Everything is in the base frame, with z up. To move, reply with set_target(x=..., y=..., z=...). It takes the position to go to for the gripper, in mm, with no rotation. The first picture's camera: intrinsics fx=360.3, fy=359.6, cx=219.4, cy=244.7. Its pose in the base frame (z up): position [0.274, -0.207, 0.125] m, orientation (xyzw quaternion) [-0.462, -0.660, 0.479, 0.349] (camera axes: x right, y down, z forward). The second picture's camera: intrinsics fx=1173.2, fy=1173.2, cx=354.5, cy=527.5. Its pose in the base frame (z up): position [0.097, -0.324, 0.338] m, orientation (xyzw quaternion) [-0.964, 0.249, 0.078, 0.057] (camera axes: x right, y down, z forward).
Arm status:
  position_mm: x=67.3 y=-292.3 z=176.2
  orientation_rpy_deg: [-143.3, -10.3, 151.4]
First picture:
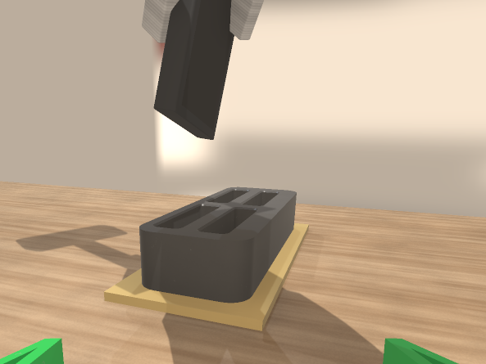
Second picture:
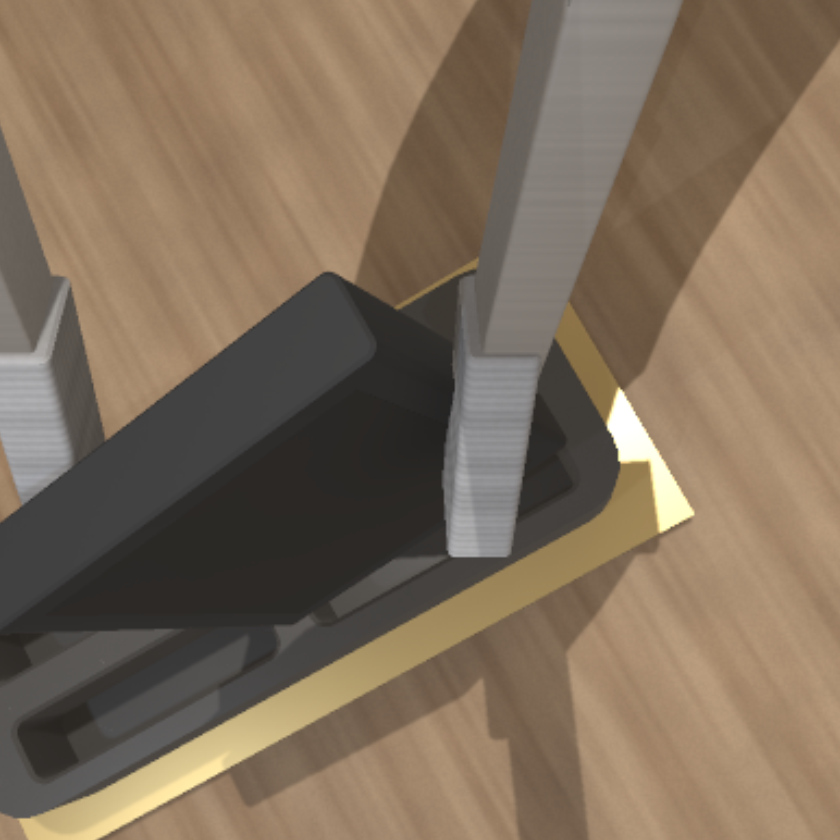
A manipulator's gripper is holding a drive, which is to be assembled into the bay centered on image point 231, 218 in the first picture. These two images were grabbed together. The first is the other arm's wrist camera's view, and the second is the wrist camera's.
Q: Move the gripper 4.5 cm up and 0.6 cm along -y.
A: set_target(x=67.3, y=-298.3, z=221.2)
